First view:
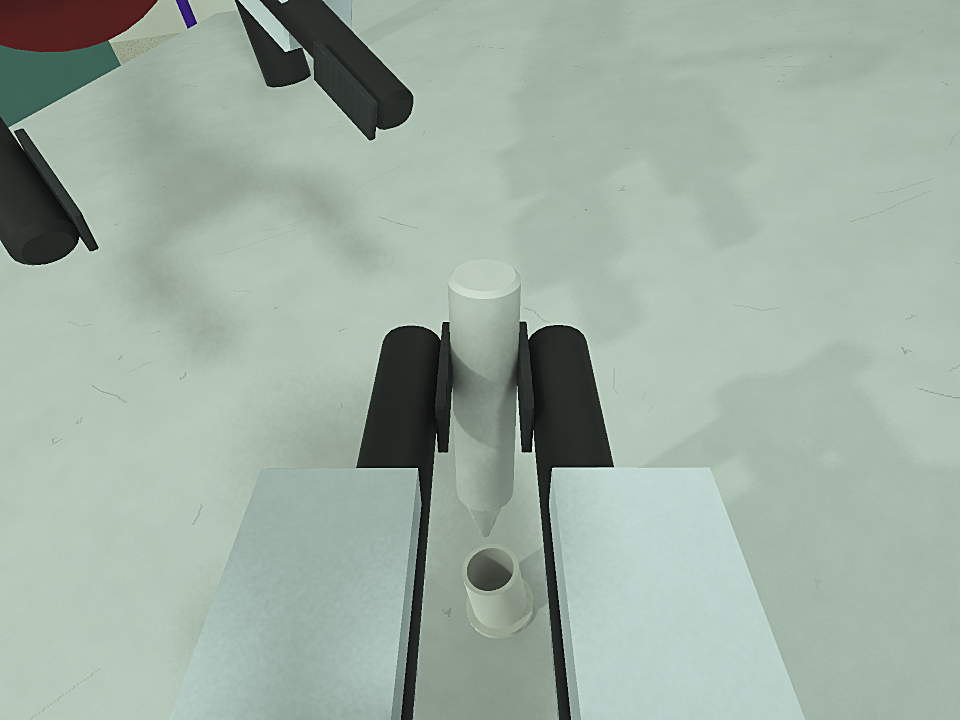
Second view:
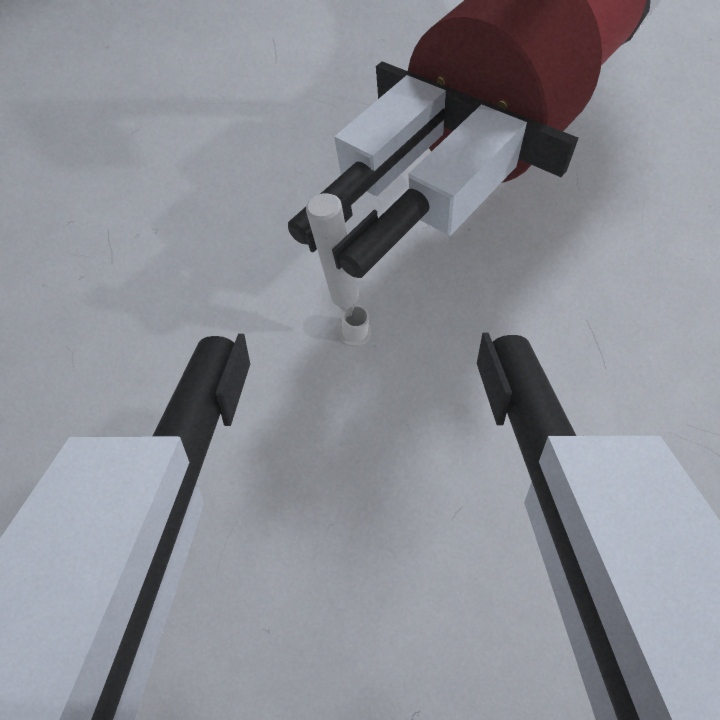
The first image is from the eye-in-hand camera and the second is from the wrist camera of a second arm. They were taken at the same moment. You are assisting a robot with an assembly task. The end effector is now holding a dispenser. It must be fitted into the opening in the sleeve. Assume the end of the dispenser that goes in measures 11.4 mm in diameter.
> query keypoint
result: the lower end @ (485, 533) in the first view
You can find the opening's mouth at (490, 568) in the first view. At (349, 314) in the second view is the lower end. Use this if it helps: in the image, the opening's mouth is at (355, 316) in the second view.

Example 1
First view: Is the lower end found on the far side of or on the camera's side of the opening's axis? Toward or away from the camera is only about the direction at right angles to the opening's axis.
far side
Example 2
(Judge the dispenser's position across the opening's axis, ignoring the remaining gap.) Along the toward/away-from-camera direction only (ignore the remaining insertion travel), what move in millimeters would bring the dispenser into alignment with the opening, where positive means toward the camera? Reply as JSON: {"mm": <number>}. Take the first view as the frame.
{"mm": 5.1}
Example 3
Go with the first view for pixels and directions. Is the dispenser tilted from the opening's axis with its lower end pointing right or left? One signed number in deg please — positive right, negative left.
-9
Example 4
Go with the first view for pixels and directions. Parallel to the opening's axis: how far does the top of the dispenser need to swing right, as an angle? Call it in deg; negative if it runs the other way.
-9
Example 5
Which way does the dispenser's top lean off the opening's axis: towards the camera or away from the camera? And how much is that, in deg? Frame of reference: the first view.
away, 1°
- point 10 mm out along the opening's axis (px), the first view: (484, 547)
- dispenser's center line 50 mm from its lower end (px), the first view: (484, 387)
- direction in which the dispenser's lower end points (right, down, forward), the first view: [0.01, 0.79, 0.61]
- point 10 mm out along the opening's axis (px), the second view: (356, 307)
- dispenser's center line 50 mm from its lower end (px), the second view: (334, 252)
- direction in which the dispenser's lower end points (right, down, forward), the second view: [0.11, 0.45, 0.88]
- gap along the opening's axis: 8.4 mm
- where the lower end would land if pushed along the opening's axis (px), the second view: (349, 322)
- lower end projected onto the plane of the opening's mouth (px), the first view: (490, 551)
